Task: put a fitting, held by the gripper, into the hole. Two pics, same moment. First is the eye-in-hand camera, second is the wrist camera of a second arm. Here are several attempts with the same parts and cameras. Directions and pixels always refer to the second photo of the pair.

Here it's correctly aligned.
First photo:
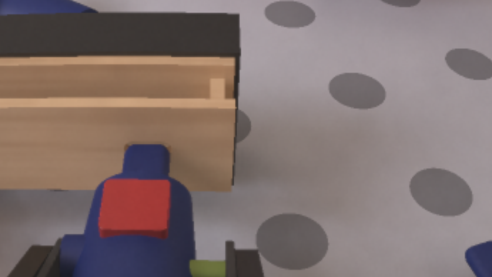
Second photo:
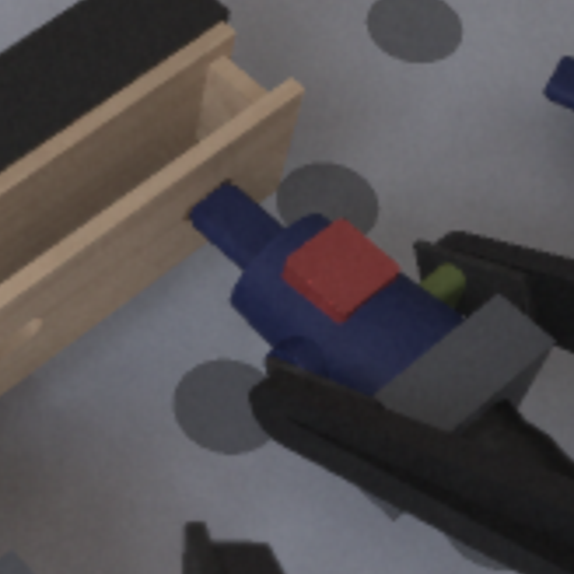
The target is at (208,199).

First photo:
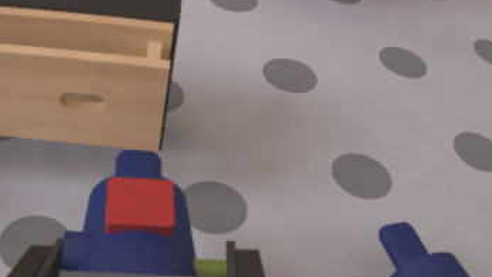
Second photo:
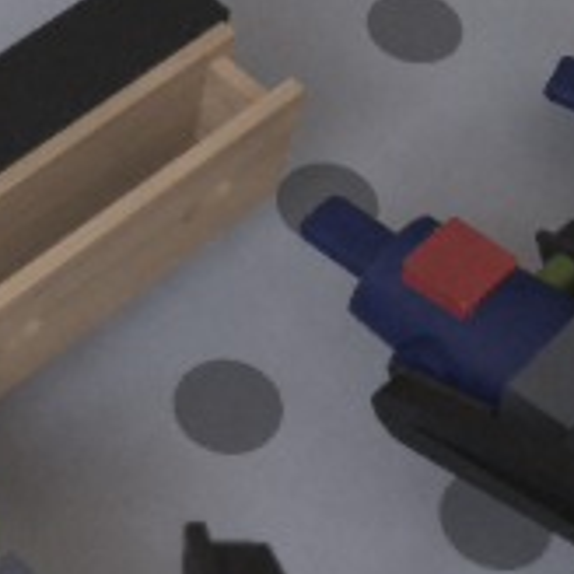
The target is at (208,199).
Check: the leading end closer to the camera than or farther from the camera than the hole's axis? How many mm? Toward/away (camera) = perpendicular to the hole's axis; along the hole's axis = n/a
Farther, 11 mm
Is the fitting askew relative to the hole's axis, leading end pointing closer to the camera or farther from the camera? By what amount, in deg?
Farther, 2°
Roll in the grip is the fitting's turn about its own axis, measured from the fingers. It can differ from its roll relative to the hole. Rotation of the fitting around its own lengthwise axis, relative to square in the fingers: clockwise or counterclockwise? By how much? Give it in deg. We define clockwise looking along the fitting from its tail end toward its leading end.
Clockwise, 7°
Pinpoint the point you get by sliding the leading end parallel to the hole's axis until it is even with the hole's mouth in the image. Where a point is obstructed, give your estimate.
(267,171)
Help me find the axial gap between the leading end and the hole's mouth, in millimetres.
10 mm

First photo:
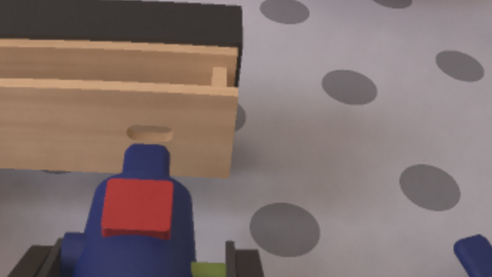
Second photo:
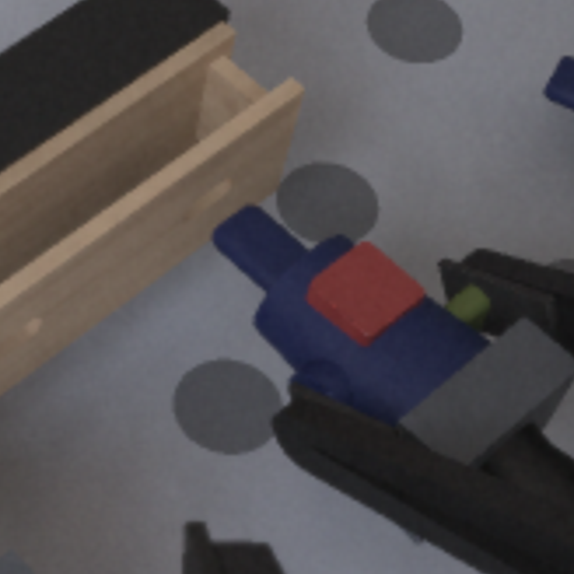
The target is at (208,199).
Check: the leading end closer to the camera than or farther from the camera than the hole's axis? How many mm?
0 mm
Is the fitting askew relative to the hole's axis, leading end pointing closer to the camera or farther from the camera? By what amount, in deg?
0°
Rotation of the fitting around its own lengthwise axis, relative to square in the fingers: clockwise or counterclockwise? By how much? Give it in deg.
Clockwise, 3°
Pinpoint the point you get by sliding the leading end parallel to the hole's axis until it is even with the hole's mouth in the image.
(207,200)
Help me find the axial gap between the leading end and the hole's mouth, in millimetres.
5 mm
